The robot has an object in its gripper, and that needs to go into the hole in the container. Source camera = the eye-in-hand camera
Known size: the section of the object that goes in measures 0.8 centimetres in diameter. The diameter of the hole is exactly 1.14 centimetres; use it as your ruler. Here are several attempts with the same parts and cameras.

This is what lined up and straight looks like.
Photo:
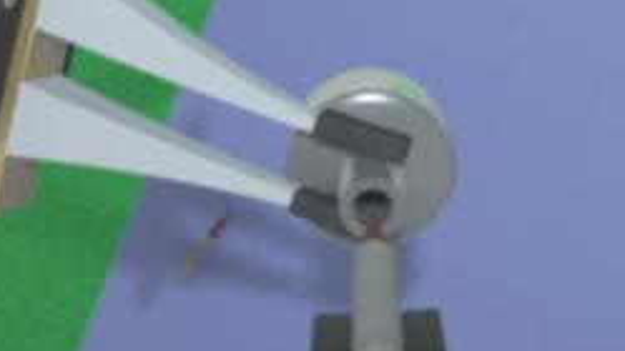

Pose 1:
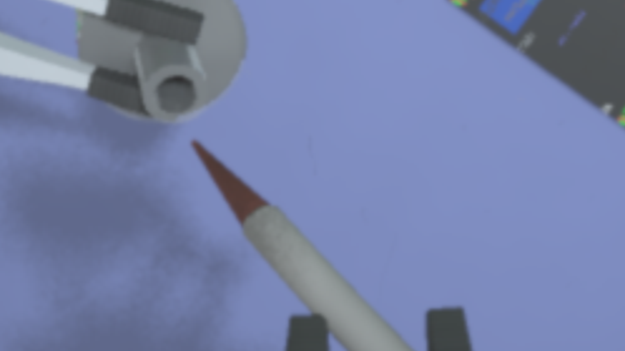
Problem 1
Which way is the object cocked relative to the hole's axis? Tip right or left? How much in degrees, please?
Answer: 19.3° left
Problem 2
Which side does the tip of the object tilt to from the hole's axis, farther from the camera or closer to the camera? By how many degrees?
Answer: 23.7° closer

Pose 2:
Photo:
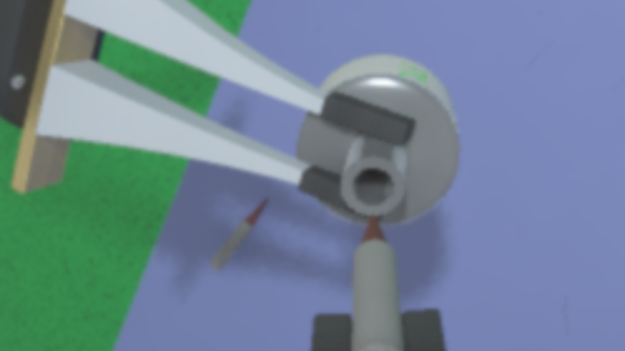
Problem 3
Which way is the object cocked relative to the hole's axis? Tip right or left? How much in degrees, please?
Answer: 3.7° left
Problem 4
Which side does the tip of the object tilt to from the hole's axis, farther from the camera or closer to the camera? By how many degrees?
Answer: 0.8° farther

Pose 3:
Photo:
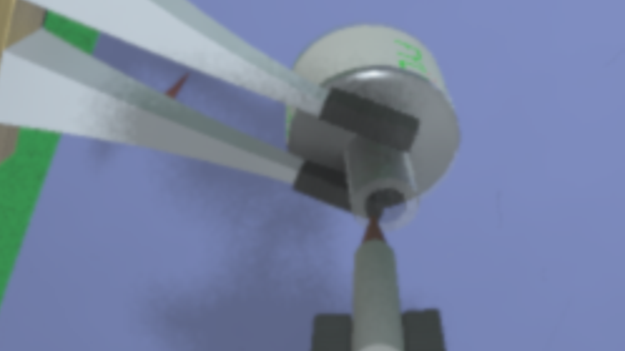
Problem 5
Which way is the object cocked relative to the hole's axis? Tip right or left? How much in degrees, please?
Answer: 2.1° right
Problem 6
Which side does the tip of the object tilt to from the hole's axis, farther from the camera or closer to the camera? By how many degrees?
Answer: 15.2° farther

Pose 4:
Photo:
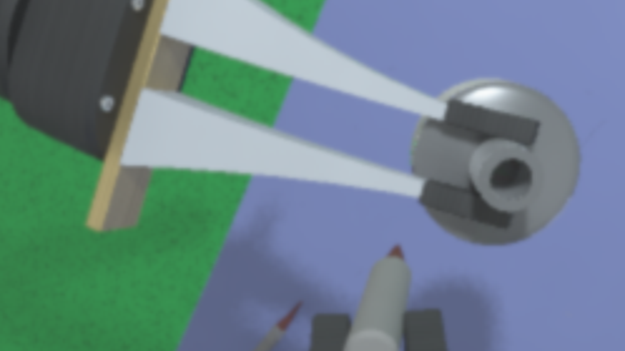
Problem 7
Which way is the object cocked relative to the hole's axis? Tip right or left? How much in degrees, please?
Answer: 3.8° right
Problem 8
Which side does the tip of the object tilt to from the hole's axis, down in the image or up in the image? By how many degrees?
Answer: 2.4° up

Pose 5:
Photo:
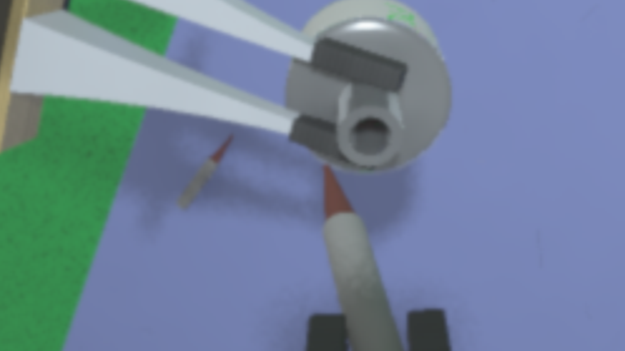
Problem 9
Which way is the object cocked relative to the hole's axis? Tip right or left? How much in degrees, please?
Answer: 10.1° left
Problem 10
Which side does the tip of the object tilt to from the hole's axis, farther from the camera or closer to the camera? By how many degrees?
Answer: 10.4° closer

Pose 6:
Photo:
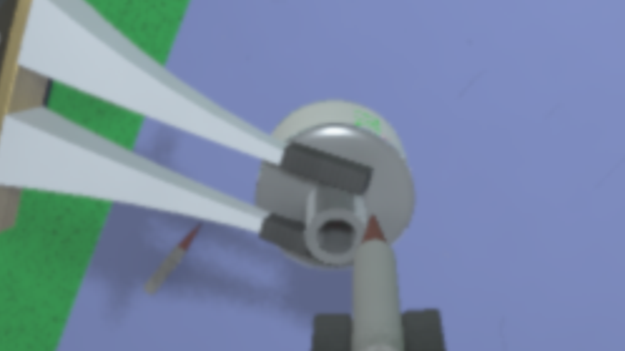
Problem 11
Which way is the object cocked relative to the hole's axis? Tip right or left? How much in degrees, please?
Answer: 2.3° right
